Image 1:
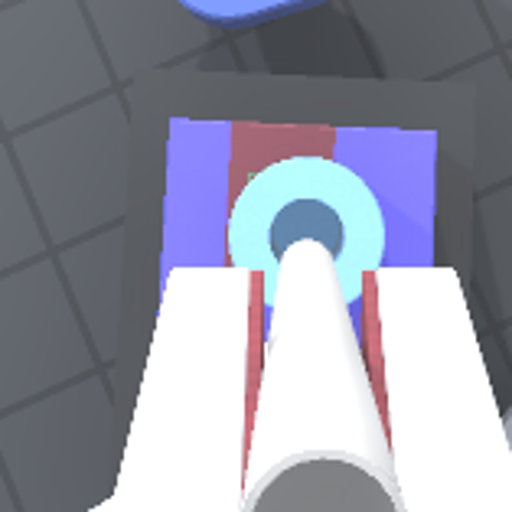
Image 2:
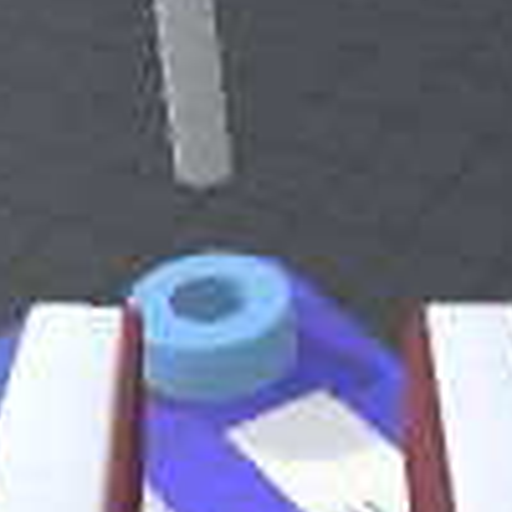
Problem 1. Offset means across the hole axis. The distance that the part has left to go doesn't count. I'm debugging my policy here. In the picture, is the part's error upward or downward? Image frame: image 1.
Downward
